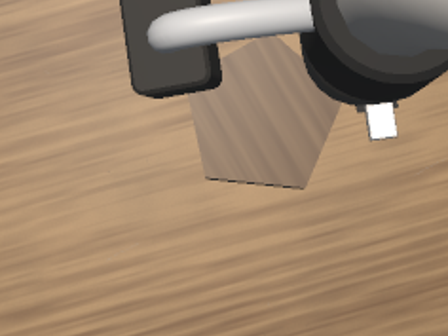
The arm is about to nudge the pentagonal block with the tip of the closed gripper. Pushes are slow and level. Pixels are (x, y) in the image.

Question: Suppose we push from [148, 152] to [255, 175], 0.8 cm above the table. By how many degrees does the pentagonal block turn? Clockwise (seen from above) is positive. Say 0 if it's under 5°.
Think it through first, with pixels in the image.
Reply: In the image, it goes mostly right.
The center of mass is at [261, 115].
The push's line passes below the center of mass.
Pushing right, below the center of mass, turns it counterclockwise.
Answer: -29
